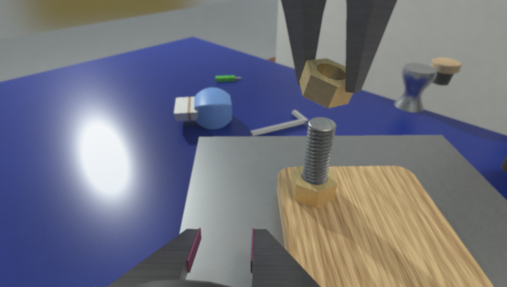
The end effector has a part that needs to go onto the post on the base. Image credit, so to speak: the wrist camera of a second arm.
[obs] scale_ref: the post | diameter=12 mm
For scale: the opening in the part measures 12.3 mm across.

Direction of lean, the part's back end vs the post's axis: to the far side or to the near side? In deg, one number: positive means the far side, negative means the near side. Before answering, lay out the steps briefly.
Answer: Bottom at [322, 92]
10 mm back along its center line: [331, 72]
If it were straight, that would be at [326, 69]
The difference has a component of 0.9 px to the near side
At about 0.88 px/mm, that's 0.9 / 0.88 = 1.0 mm
Its back end leans asin(1.0 / 10) = 6° that way, so its bottom points to the far side
Answer: -6

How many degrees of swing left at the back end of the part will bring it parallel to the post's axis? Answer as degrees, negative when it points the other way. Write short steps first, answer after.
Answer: Bottom at [322, 92]
10 mm back along its center line: [331, 72]
If it were straight, that would be at [326, 69]
The difference has a component of 5.7 px right
At about 2.56 px/mm, that's 5.7 / 2.56 = 2.2 mm
Its back end leans asin(2.2 / 10) = 13° that way, so its bottom points left
Answer: +13

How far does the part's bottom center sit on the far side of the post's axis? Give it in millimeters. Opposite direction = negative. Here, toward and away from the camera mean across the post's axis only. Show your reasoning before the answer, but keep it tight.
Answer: Bottom at [322, 92], post at [322, 123]
Gap along the axis ≈ 12.4 mm
Pushed straight on, it lands at [319, 119]
Its miss has a component of 3.9 px to the far side
Scale that way ≈ 1.1 px/mm
Offset = 3.9 / 1.1 = 3.5 mm
Answer: +3.5
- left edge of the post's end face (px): [308, 121]
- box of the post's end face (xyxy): [308, 116, 335, 130]
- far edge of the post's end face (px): [323, 117]
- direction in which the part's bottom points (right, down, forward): [-0.20, 0.73, 0.66]
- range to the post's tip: 14.2 cm
